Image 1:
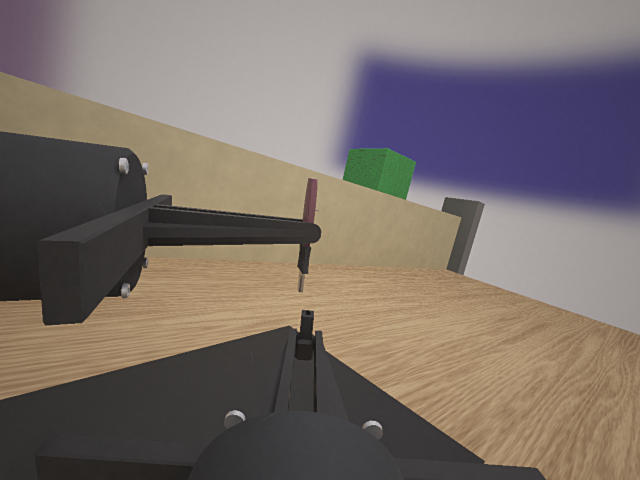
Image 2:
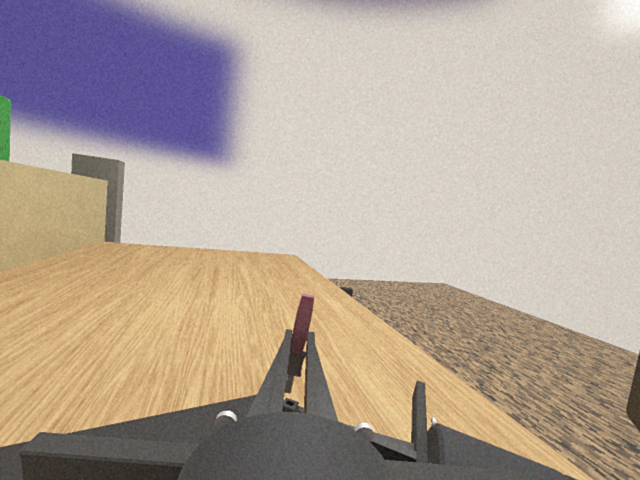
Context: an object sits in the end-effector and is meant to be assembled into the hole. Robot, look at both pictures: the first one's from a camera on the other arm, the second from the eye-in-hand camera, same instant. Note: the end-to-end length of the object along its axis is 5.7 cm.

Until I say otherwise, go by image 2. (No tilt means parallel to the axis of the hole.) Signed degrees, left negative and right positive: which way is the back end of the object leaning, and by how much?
+7°

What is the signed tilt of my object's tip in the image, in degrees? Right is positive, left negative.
-7°

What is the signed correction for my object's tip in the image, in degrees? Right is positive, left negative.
7°

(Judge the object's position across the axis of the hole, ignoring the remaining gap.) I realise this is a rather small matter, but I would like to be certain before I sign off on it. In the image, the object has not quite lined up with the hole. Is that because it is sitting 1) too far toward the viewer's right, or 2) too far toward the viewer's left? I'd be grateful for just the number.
2

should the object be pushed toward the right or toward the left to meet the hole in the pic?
toward the right

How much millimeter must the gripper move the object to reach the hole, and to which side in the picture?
1.8 mm to the right

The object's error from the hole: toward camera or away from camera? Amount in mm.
Toward camera, 4.6 mm.

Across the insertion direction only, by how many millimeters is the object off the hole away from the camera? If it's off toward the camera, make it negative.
-4.6 mm

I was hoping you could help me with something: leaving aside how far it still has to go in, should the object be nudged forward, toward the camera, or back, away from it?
back
